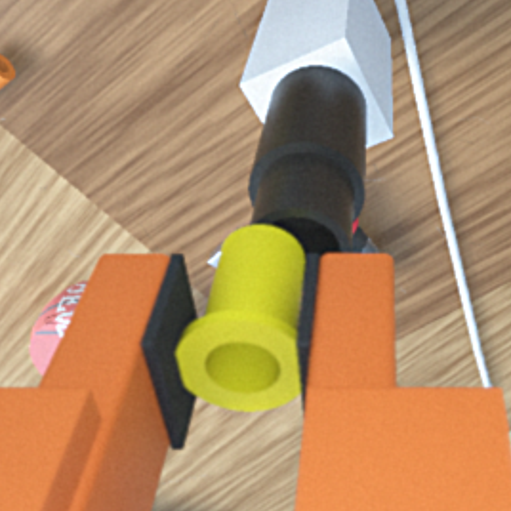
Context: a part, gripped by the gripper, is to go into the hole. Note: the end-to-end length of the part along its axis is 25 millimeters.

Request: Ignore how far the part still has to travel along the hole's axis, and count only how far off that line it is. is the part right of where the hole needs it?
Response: no

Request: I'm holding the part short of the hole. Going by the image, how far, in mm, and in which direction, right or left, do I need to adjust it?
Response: 5.7 mm, right

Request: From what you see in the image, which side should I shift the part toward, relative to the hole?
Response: The right
